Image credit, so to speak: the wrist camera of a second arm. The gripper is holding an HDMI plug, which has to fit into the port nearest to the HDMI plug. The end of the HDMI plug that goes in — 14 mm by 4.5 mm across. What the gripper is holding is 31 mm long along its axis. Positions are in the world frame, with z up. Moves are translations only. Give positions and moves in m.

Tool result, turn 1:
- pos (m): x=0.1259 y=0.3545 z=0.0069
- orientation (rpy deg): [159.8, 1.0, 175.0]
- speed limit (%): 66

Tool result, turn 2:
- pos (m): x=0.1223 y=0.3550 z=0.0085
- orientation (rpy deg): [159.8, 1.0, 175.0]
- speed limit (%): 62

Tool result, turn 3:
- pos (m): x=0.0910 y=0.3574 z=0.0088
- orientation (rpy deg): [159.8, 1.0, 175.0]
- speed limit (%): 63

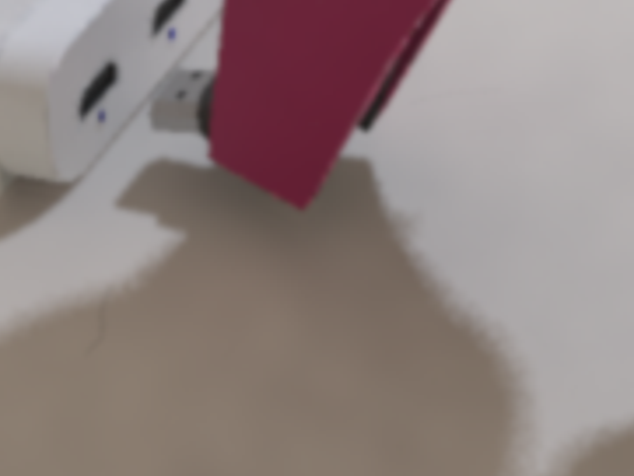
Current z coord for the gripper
0.0088 m

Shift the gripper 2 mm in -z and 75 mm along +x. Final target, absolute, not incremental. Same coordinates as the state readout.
x=0.1660 y=0.3574 z=0.0068

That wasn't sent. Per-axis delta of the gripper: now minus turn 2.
x=-0.0313 y=0.0024 z=0.0003
